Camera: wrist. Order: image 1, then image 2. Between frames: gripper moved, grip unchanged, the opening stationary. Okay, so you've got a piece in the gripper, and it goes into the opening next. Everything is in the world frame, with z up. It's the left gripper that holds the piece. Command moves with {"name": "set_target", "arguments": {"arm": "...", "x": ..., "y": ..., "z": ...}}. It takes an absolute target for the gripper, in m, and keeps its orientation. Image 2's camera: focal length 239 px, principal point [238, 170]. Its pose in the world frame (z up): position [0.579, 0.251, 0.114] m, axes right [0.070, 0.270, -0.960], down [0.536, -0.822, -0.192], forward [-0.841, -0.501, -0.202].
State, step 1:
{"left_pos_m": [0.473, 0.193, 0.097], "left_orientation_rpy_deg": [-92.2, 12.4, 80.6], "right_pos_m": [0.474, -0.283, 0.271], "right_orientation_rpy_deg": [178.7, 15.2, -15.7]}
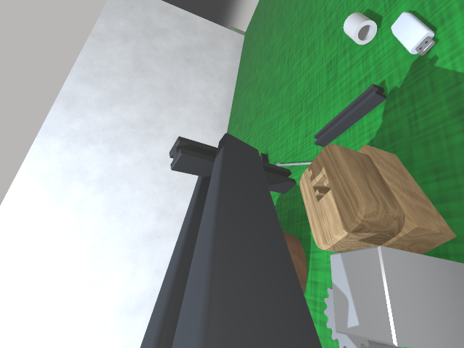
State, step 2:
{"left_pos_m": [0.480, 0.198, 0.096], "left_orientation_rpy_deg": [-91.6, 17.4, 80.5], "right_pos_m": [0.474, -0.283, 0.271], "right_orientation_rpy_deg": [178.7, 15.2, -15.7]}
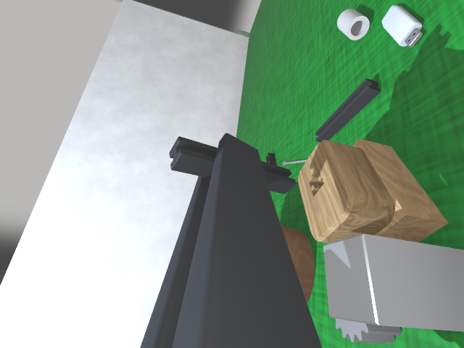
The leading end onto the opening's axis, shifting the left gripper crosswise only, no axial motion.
{"name": "set_target", "arguments": {"arm": "left", "x": 0.481, "y": 0.201, "z": 0.096}}

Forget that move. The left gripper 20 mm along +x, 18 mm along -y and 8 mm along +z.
{"name": "set_target", "arguments": {"arm": "left", "x": 0.500, "y": 0.180, "z": 0.104}}
